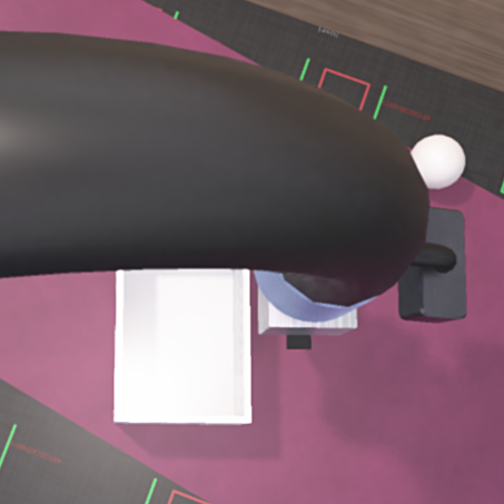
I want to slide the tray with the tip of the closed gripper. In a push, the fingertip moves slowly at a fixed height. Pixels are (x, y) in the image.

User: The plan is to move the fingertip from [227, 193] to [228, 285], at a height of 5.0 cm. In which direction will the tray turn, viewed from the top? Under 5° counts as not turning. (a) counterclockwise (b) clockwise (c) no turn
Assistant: b
